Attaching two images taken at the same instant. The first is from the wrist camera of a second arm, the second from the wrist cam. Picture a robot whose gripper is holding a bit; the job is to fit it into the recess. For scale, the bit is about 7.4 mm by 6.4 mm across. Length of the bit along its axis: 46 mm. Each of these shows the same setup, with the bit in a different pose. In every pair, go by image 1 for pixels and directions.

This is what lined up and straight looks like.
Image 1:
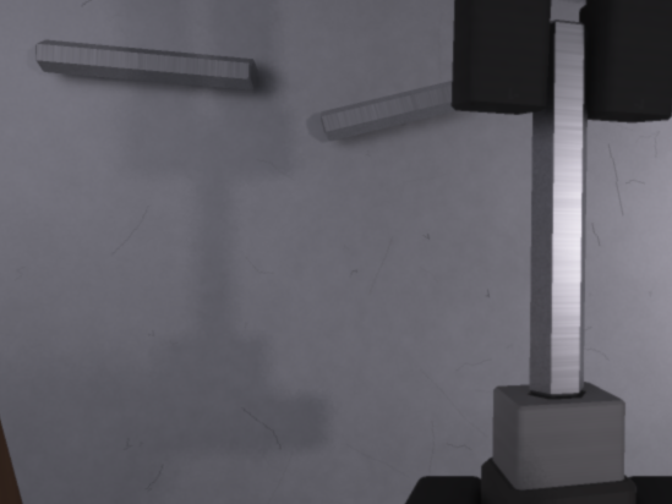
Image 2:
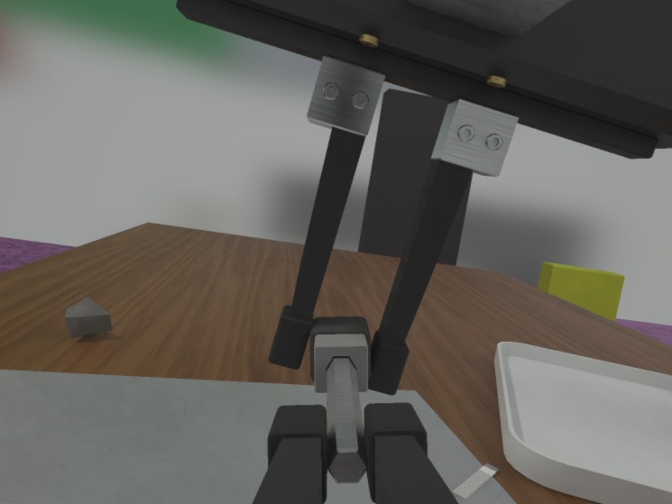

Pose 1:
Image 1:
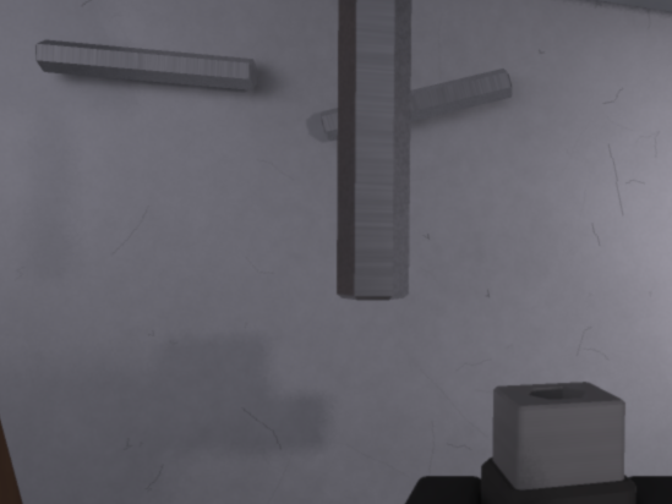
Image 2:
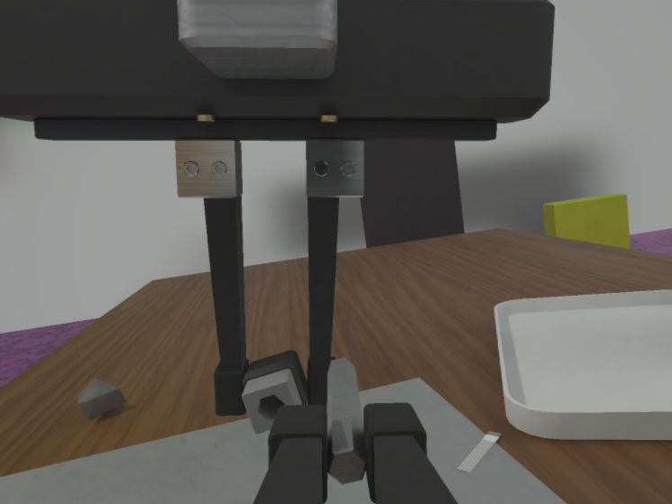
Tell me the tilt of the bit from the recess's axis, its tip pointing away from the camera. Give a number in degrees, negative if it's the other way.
0

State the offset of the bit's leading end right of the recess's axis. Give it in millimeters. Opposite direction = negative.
-21
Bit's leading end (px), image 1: (373, 298)
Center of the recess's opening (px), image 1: (556, 392)

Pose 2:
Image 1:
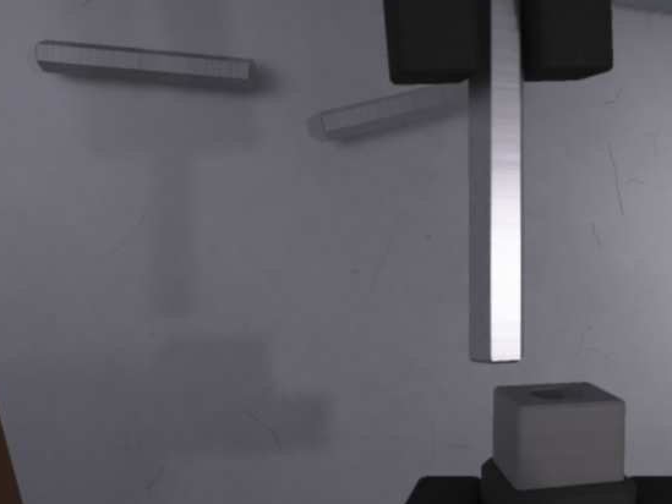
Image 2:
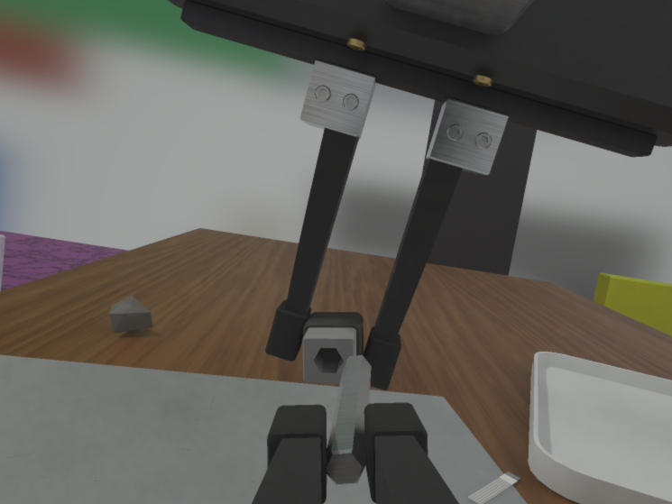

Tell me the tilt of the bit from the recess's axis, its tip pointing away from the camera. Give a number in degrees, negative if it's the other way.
-2

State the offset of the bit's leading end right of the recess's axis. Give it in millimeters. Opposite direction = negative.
-8
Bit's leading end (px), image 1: (496, 360)
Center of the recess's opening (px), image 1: (556, 392)

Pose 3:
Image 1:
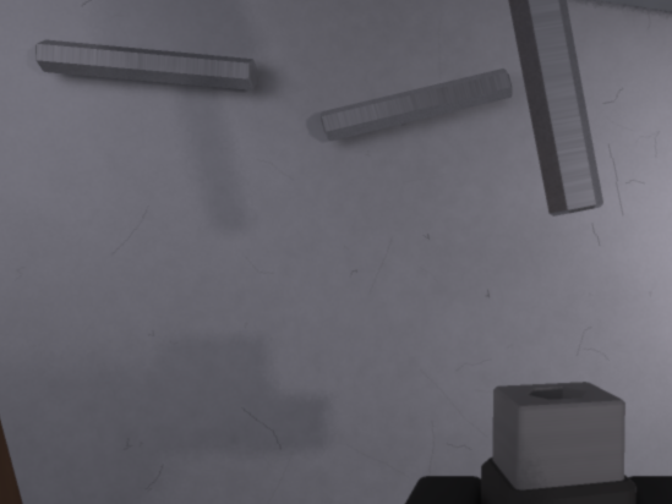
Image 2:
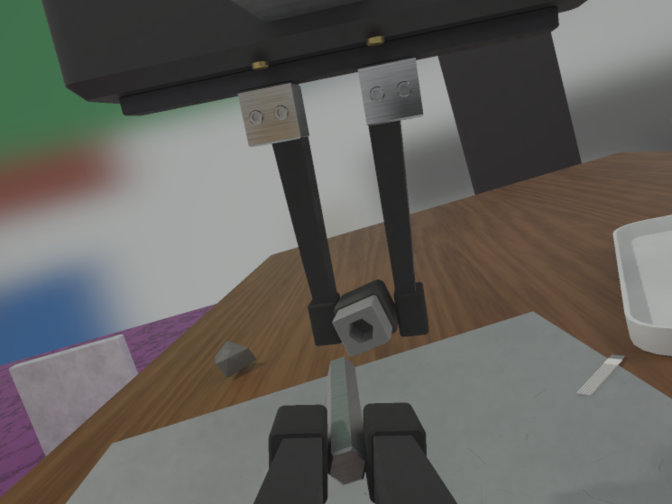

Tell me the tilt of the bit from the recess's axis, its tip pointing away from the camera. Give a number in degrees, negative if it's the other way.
3

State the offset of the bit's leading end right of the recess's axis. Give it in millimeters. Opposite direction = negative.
2
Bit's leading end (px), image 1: (577, 211)
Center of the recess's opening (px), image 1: (556, 392)

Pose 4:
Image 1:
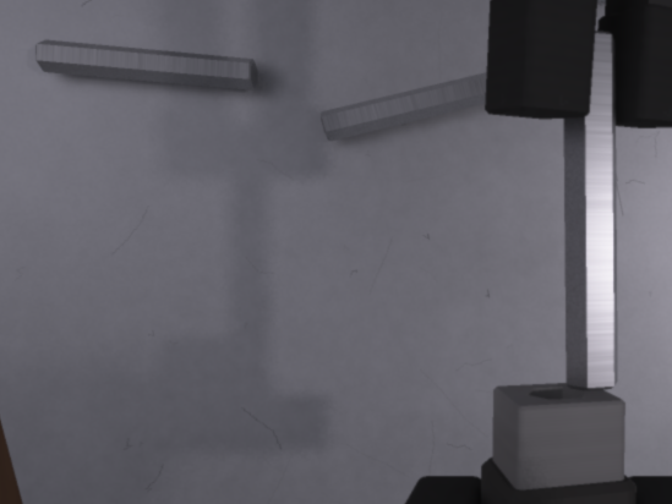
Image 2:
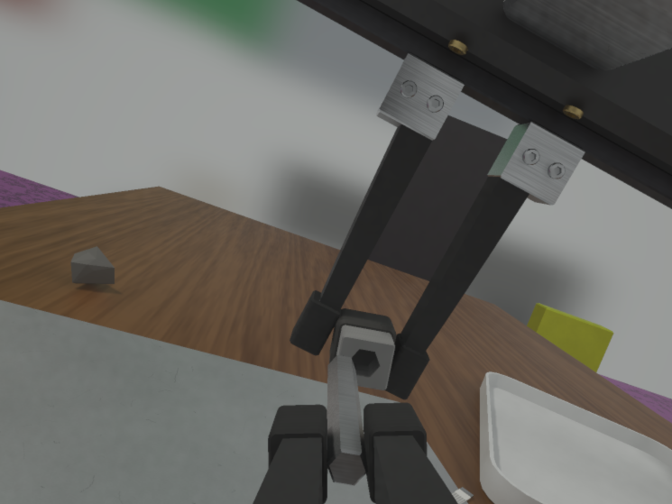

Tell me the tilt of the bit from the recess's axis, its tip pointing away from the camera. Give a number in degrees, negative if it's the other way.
-1

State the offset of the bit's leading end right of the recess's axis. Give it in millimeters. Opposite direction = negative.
5
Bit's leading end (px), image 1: (592, 386)
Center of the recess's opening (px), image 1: (556, 392)

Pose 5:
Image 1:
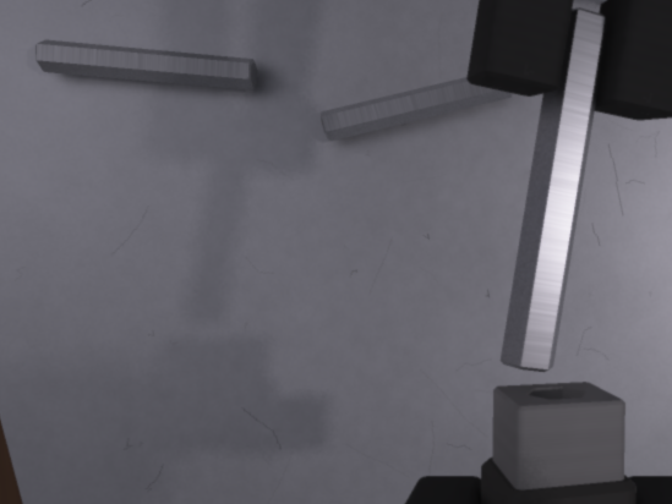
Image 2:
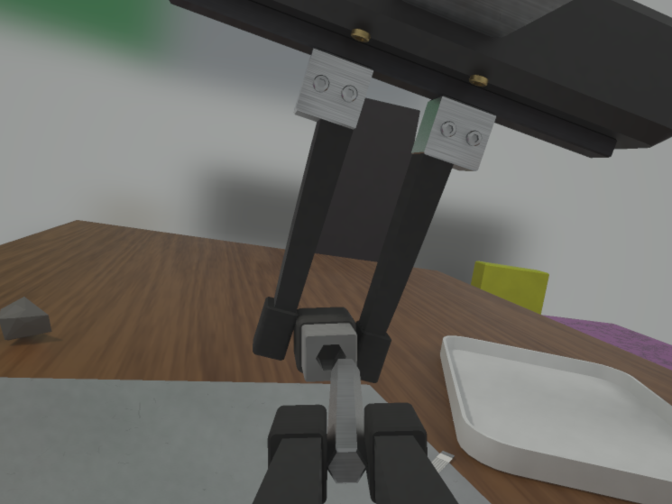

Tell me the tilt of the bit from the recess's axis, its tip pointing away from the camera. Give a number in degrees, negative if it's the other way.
-2

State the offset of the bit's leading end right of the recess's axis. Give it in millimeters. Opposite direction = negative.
-4
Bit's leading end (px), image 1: (526, 367)
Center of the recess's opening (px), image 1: (556, 392)
